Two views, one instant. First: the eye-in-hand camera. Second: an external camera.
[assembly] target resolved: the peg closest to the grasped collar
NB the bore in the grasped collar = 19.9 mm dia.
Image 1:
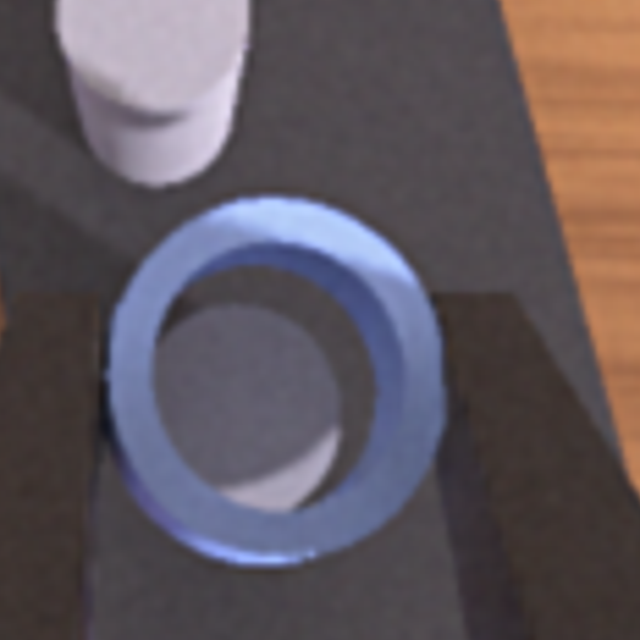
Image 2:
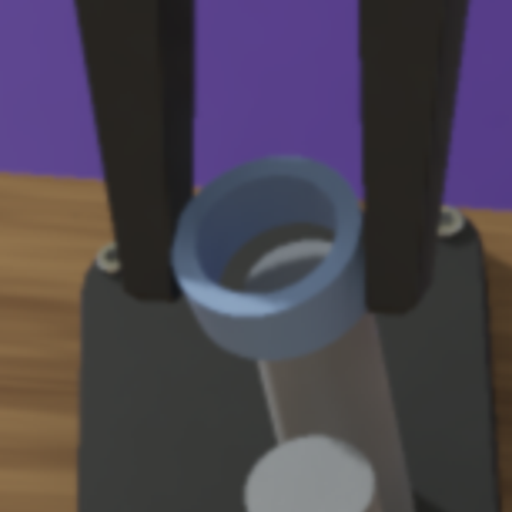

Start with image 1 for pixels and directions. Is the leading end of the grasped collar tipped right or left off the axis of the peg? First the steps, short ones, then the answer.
Leading end at (257, 388)
10 mm back along its center line: (276, 374)
If it were straight, that would be at (263, 385)
The difference has a component of 13.7 px right
At about 12.9 px/mm, that's 13.7 / 12.9 = 1.1 mm
Its tail end leans asin(1.1 / 10) = 6° that way, so its leading end points left
So: Left
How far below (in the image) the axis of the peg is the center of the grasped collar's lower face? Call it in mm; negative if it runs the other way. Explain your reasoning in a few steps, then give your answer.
Leading end at (257, 388), peg at (238, 411)
Gap along the axis ≈ 3.7 mm
Pushed straight on, it lands at (255, 389)
Its miss has a component of 21.9 px up in the image
Scale that way ≈ 12.69 px/mm
Offset = 21.9 / 12.69 = 1.7 mm
So: -1.7
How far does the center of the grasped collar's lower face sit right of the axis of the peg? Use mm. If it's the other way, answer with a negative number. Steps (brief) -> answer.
Leading end at (257, 388), peg at (238, 411)
Gap along the axis ≈ 3.7 mm
Pushed straight on, it lands at (255, 389)
Its miss has a component of 18.1 px right
Scale that way ≈ 11.97 px/mm
Offset = 18.1 / 11.97 = 1.5 mm
So: 1.5
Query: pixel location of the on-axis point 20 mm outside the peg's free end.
(247, 407)
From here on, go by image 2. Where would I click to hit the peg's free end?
(304, 288)
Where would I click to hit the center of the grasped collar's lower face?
(288, 281)
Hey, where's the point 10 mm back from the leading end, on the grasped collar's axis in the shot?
(268, 240)
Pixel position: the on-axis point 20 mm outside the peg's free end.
(284, 196)
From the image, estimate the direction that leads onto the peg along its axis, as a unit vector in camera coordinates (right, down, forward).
[0.00, 0.65, 0.76]
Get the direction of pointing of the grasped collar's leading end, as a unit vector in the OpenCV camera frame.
[0.11, 0.59, 0.80]
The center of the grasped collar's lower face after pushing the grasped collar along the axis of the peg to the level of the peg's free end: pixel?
(291, 297)
